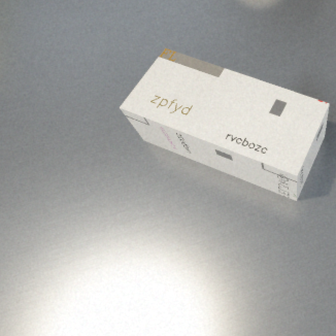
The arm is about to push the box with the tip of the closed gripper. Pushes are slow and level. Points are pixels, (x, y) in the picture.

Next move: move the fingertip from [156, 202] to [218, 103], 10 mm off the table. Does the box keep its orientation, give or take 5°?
No
